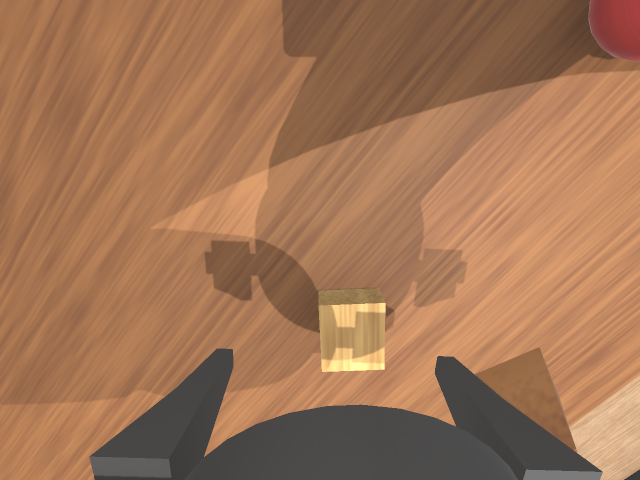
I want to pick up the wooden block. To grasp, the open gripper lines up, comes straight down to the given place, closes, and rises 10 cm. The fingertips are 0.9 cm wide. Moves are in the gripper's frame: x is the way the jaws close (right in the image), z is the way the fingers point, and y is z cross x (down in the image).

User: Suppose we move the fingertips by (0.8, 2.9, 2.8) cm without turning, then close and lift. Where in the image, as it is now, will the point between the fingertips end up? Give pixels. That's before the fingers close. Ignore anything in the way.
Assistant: (345, 372)

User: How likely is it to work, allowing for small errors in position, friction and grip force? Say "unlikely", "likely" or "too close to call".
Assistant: unlikely
